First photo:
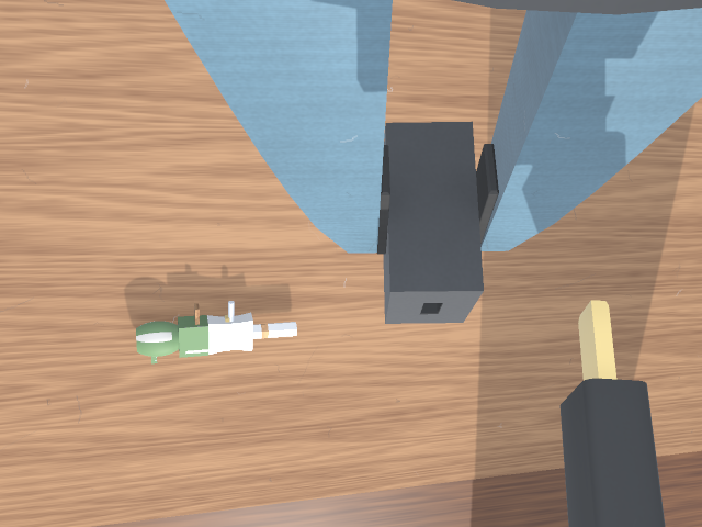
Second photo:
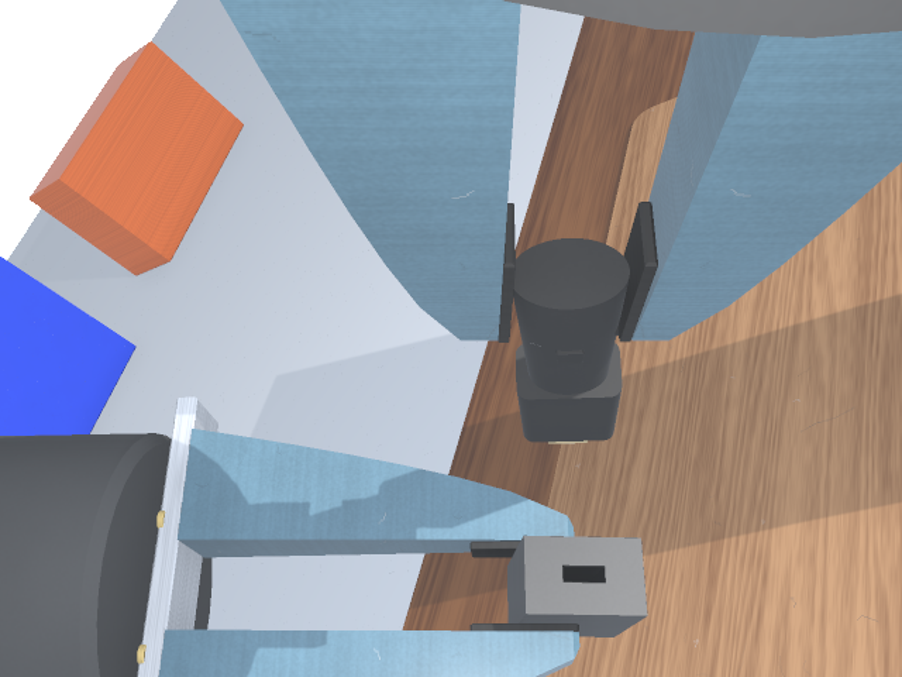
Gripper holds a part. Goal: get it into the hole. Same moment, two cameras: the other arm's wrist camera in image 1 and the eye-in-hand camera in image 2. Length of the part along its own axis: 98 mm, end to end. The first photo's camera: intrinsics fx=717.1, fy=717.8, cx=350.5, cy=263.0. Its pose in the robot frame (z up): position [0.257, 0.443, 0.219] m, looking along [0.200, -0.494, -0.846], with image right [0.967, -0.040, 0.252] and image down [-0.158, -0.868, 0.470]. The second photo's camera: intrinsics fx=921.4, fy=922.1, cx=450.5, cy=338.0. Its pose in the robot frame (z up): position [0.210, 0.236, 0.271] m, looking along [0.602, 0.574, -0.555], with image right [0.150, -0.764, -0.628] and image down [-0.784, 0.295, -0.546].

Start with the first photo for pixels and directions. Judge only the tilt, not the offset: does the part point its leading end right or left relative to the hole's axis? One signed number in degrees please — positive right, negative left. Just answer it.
+2
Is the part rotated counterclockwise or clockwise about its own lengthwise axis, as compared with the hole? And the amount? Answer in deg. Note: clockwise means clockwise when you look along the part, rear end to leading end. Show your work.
Across its leading end, its midline runs from [585, 308] to [599, 308]
Matched to the hole, that would run from [585, 308] to [599, 308]
So it's rolled about 0°
So: 0 degrees
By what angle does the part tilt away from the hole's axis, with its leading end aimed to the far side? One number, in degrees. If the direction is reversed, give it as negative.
+10
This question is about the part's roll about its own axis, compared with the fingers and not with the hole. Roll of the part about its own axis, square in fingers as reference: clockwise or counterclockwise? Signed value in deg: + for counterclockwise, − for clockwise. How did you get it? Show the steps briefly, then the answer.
Across its leading end, its midline runs from [585, 308] to [599, 308]
Square in the fingers, that would run from [585, 308] to [599, 308]
So it's rolled about 0°
So: 0
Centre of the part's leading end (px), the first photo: [592, 308]
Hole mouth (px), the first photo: [431, 308]
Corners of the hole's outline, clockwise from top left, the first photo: [424, 303], [442, 303], [437, 314], [420, 314]
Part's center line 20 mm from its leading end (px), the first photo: [601, 399]
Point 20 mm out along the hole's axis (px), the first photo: [435, 401]
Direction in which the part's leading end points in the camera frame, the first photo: [0.06, -0.89, 0.45]
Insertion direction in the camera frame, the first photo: [-0.01, -0.96, 0.30]
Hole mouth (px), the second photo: [583, 574]
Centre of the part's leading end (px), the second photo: [567, 437]
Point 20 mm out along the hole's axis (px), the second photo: [600, 556]
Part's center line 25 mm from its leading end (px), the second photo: [567, 409]
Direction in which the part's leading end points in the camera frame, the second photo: [0.11, 0.36, 0.92]
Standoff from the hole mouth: 1.0 mm
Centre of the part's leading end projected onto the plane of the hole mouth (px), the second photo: [566, 438]
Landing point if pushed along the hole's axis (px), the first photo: [591, 304]
